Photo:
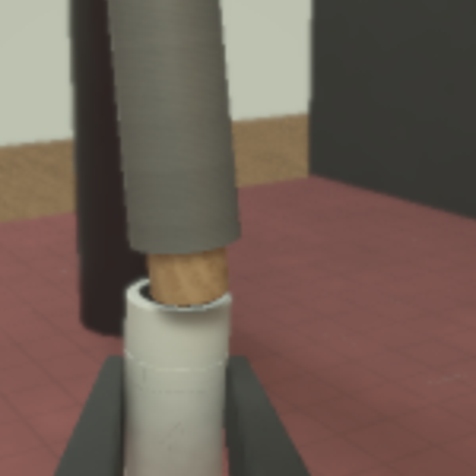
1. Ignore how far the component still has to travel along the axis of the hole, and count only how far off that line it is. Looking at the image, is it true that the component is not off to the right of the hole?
No

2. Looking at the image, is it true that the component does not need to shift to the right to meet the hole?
Yes

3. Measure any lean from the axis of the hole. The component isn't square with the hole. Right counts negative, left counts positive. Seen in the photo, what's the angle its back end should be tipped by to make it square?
-7°

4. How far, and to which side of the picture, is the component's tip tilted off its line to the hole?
7° to the right

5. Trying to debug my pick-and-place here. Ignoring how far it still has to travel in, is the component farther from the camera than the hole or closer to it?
Closer
